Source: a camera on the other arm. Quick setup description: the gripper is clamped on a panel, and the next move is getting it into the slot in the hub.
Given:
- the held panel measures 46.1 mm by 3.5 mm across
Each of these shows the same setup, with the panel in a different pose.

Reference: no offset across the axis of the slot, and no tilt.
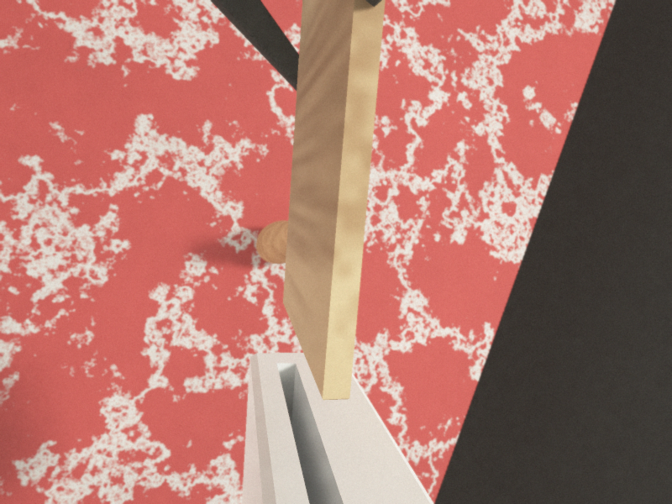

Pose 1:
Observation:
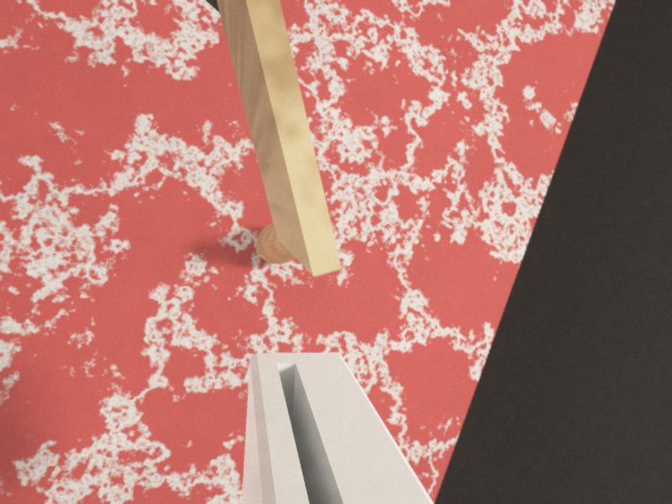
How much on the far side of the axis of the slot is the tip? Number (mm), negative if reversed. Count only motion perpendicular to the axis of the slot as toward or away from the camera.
-0.5
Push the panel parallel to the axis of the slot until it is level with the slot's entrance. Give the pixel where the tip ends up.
x=288, y=415
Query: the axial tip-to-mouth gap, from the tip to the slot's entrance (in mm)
30.1 mm
